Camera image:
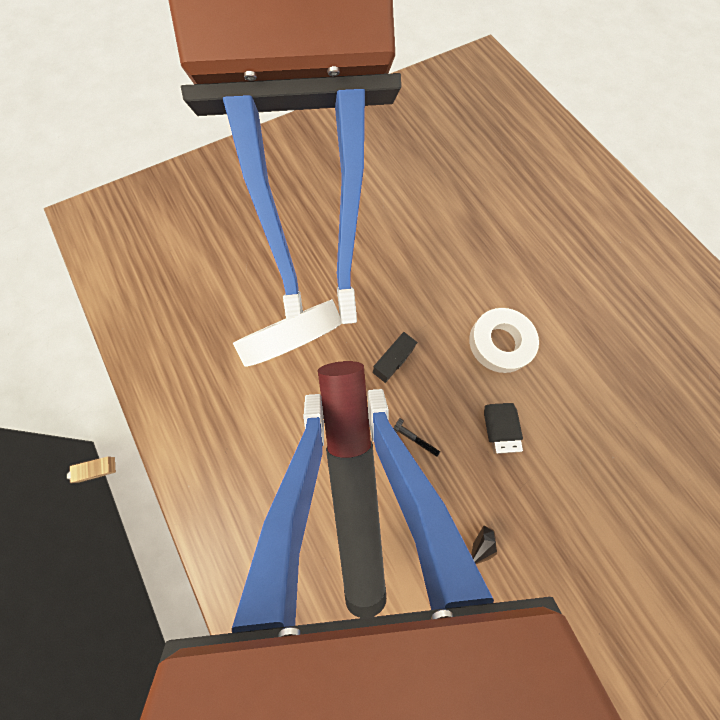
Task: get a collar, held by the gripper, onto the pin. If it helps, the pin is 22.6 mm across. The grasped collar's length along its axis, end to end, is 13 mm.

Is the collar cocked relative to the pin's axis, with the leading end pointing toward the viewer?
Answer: Yes
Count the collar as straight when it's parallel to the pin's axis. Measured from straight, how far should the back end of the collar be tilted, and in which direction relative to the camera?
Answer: 6°, toward the camera
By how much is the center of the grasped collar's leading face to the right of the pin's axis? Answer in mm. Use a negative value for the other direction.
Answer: -21.8
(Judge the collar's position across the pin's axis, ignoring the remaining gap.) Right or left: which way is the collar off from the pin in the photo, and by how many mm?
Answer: Left, 21.8 mm
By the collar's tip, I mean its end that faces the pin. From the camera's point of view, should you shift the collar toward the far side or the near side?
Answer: The near side
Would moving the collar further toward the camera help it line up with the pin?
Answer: Yes
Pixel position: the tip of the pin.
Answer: [340, 368]
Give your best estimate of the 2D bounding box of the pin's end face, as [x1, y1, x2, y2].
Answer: [317, 361, 363, 375]
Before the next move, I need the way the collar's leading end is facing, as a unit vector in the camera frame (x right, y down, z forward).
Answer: [0.39, 0.90, 0.20]
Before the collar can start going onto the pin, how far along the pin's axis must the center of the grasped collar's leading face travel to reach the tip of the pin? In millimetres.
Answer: 9.4 mm
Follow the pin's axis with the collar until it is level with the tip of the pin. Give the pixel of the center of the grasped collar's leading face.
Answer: [296, 359]
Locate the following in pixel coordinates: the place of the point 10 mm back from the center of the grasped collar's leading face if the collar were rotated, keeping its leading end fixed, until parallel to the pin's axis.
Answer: [291, 324]
